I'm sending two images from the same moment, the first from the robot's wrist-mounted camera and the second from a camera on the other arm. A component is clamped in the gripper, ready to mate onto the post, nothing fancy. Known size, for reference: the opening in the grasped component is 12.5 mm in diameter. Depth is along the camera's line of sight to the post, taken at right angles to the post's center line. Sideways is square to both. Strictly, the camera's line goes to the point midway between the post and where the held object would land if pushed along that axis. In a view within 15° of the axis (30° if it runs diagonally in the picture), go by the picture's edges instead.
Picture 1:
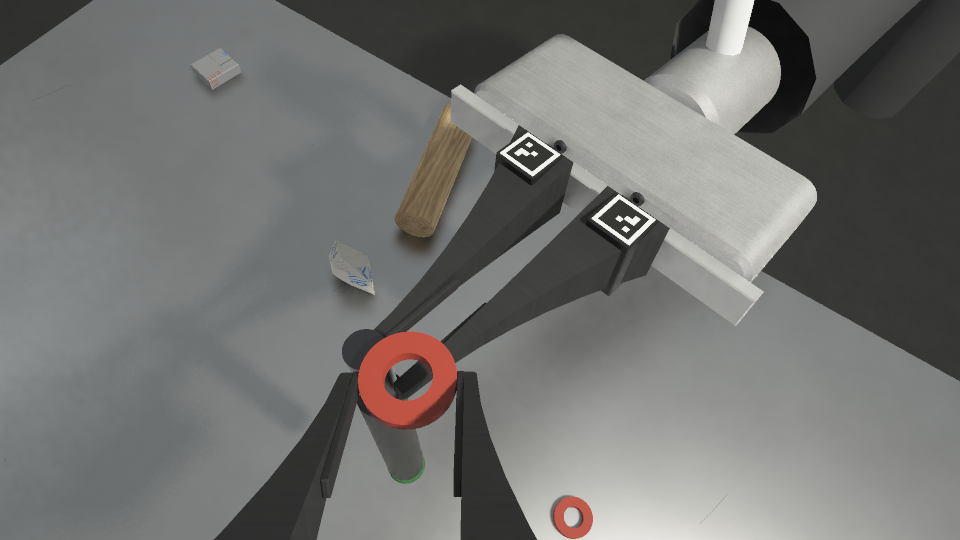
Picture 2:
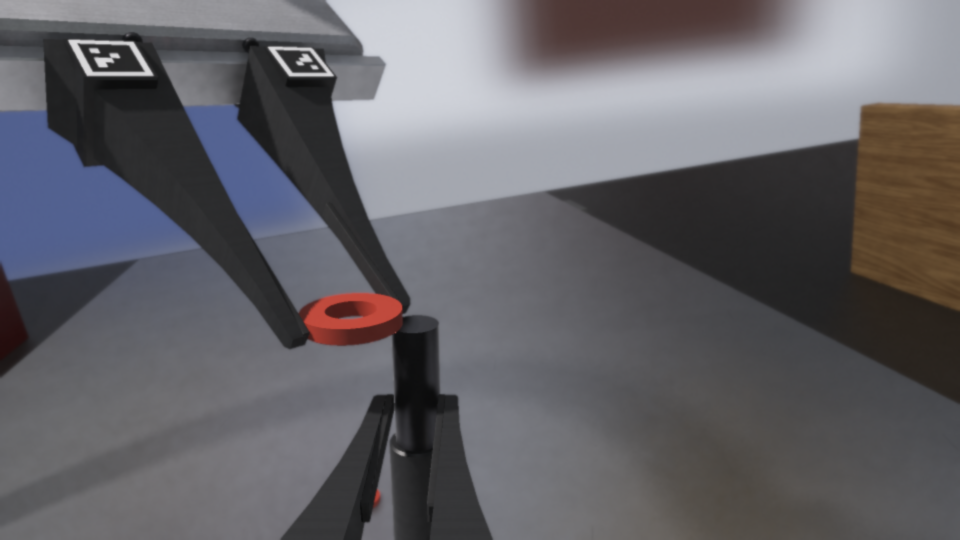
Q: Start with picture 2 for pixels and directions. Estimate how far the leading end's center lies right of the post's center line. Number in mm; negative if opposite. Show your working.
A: Leading end at (352, 325), post at (414, 323)
Gap along the axis ≈ 0.1 mm
Pushed straight on, it lands at (352, 326)
Its miss has a component of 62.9 px left
Scale that way ≈ 4.15 px/mm
Offset = 62.9 / 4.15 = 15.2 mm
Answer: -15.2
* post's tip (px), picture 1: (364, 349)
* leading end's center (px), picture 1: (409, 382)
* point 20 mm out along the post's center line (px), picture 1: (351, 314)
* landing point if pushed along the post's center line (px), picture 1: (409, 382)
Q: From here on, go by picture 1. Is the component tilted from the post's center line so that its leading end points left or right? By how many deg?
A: 0 deg
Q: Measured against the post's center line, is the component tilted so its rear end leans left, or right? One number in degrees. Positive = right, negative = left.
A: 0
